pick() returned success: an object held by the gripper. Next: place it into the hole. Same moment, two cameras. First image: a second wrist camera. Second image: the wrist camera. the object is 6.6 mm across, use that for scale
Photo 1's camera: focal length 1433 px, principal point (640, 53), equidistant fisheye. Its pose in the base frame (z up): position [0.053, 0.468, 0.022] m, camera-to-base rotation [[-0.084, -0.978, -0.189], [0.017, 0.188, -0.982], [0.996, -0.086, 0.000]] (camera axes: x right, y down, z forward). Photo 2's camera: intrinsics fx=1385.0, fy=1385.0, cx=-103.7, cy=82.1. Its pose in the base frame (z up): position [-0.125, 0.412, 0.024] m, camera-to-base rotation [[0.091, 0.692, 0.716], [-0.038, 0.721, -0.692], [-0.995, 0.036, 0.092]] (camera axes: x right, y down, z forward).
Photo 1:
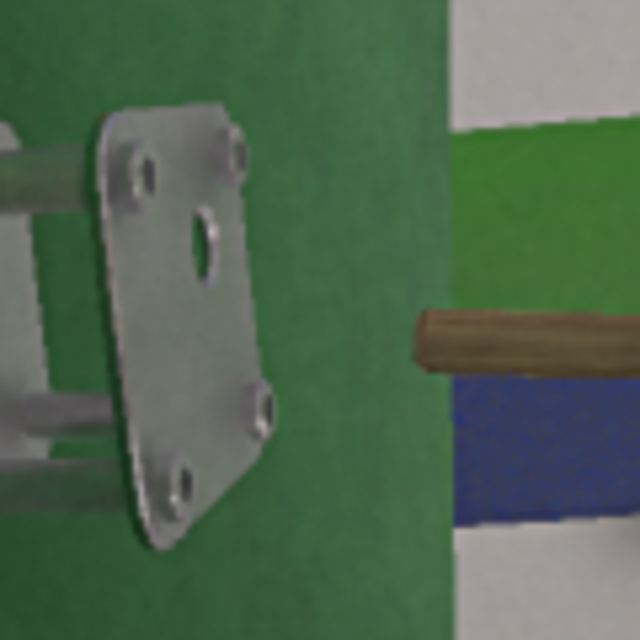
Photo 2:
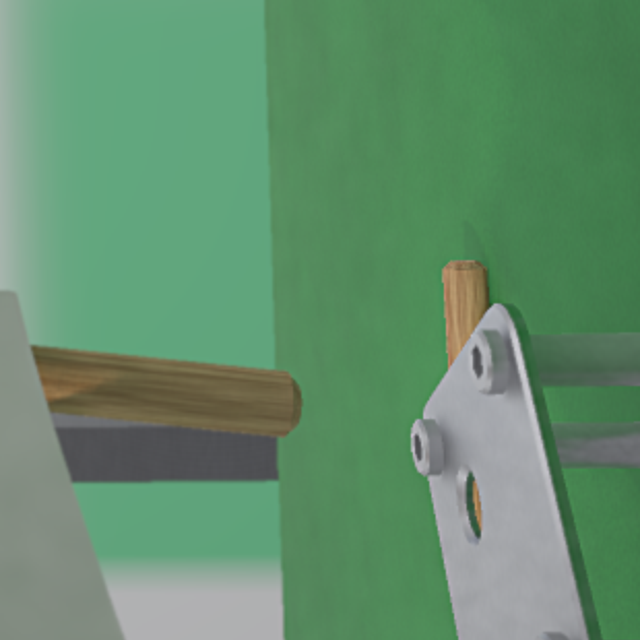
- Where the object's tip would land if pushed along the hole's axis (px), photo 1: (238, 350)
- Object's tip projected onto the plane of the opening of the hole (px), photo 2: (483, 402)
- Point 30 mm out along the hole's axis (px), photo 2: (175, 507)
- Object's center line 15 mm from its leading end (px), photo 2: (147, 389)
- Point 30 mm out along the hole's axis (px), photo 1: (516, 224)
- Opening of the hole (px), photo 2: (469, 504)
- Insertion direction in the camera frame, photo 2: [1.00, -0.04, -0.09]
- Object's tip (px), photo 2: (296, 405)

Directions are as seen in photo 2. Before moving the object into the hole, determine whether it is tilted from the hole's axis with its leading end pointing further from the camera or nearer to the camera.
Further

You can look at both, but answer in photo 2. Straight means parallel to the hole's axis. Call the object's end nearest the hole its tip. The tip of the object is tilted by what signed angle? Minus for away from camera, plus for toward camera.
-5°
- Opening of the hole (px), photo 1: (205, 246)
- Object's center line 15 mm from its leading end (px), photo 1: (567, 345)
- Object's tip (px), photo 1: (415, 340)

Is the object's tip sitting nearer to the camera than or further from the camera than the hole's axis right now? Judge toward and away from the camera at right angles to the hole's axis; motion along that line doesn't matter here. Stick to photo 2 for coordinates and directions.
Nearer

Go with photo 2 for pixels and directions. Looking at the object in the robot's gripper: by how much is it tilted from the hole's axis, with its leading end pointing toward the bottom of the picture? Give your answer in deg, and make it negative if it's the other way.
6

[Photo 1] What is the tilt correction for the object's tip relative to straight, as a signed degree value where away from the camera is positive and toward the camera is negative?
+6°

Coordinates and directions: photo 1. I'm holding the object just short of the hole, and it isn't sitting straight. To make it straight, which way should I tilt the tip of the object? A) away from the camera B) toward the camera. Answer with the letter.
A
